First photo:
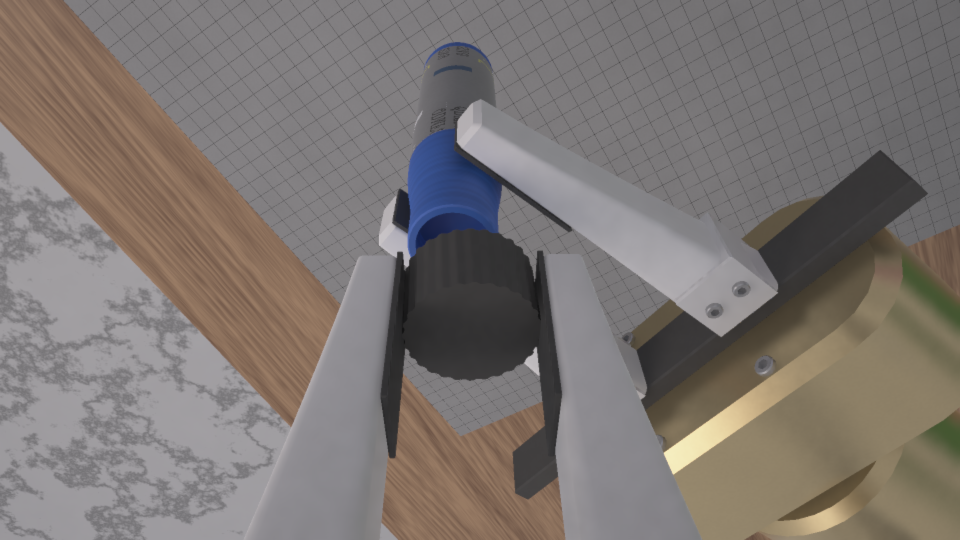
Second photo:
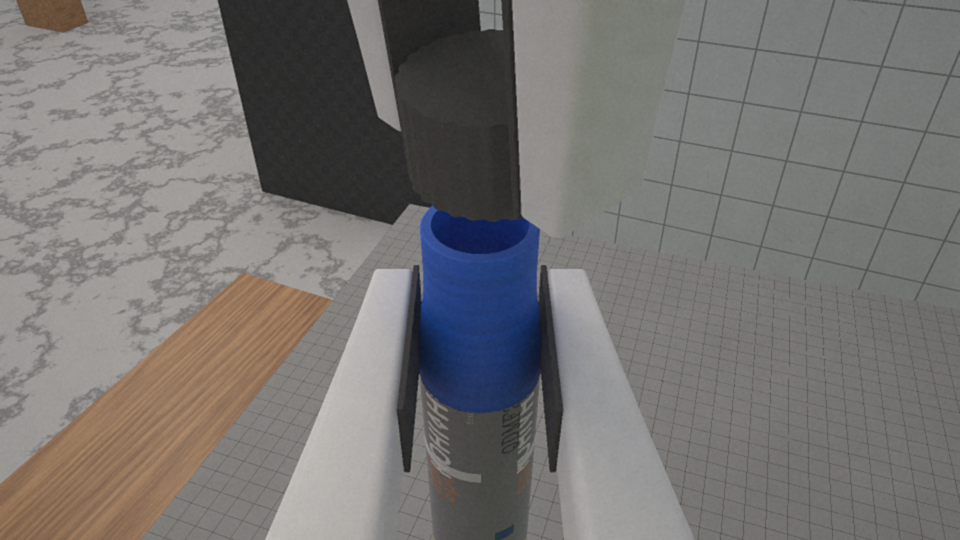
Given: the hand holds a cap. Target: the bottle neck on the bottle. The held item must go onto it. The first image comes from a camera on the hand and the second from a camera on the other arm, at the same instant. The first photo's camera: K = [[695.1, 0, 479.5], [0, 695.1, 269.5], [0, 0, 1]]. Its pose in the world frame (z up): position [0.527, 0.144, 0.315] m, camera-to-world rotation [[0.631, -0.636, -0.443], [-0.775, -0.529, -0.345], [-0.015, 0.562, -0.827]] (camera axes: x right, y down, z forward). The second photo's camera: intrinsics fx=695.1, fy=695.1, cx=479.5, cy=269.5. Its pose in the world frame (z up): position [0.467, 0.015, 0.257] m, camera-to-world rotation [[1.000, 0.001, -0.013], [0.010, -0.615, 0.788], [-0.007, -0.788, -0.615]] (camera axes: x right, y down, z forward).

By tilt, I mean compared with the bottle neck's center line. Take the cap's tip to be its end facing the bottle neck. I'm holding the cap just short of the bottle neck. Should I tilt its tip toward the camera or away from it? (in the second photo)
Toward the camera.

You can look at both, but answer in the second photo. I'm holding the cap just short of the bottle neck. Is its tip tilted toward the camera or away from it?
Away from the camera.

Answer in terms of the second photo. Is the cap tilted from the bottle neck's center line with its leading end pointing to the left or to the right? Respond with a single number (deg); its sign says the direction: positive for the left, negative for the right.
-3

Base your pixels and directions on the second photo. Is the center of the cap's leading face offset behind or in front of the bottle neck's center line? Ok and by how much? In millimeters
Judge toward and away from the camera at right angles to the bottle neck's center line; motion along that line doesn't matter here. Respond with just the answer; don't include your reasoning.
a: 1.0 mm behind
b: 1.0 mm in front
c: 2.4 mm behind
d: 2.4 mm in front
d

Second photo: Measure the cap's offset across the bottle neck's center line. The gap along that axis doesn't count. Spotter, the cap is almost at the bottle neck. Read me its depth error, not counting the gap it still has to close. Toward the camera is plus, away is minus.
+2.4 mm

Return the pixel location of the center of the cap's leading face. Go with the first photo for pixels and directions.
[468, 279]

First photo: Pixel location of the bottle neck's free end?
[453, 245]

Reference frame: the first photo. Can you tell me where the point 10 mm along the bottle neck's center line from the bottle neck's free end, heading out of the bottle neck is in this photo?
[452, 274]

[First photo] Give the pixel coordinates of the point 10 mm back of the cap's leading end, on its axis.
[471, 317]

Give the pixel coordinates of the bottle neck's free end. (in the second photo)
[479, 223]

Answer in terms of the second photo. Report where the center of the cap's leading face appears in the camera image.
[493, 165]

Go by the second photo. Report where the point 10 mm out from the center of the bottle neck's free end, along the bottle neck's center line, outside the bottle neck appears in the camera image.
[479, 166]

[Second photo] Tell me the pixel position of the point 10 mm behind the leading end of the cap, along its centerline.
[491, 102]

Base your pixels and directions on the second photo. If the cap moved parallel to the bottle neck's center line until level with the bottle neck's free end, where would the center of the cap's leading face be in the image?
[492, 232]

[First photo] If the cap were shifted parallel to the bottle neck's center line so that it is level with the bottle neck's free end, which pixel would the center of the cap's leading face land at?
[468, 245]

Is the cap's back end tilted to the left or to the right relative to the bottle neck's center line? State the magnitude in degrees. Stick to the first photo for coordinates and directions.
Right, 2 degrees

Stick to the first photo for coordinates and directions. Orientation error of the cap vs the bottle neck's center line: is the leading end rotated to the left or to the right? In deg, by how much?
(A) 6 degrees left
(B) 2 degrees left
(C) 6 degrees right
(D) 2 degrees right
B
